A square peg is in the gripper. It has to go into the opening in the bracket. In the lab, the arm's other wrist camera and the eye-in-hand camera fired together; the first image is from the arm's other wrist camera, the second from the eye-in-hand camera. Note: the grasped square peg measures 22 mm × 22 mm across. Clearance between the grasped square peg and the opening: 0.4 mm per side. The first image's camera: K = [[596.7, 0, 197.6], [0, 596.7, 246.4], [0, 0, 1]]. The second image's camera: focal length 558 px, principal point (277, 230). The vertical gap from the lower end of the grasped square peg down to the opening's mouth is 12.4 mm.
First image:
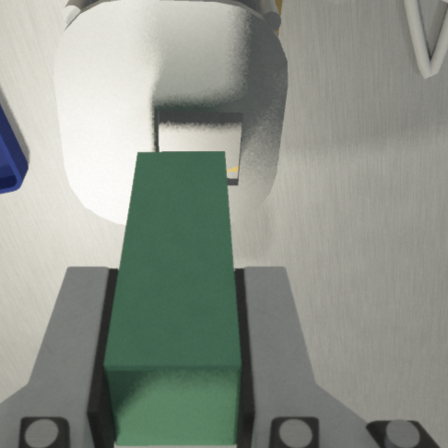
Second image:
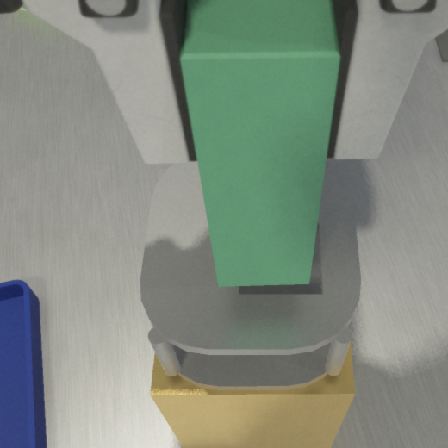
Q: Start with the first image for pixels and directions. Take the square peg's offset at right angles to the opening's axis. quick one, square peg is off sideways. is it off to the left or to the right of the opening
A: to the left
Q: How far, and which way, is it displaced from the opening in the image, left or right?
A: 4.7 mm left
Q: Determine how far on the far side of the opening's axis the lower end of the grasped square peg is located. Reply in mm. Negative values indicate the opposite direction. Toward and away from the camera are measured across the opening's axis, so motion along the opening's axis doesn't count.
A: +4.3
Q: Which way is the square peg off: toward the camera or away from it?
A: Away from the camera, 4.3 mm.
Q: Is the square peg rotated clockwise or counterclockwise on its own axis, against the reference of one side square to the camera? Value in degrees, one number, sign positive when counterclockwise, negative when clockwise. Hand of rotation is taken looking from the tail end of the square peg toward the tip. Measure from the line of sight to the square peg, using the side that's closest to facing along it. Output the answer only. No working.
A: +3
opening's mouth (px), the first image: (199, 149)
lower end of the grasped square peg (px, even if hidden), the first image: (181, 187)
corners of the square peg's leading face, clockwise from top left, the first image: (139, 152), (222, 152), (220, 219), (144, 219)
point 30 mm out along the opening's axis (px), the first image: (200, 212)
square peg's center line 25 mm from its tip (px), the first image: (179, 246)
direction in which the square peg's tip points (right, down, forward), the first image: [0.00, -0.62, 0.78]
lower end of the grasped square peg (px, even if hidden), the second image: (262, 247)
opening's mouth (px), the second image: (279, 256)
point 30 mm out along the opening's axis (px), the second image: (282, 192)
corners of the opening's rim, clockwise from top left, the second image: (239, 222), (318, 222), (323, 294), (237, 294)
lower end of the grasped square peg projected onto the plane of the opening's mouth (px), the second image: (263, 270)
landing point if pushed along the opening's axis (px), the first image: (182, 163)
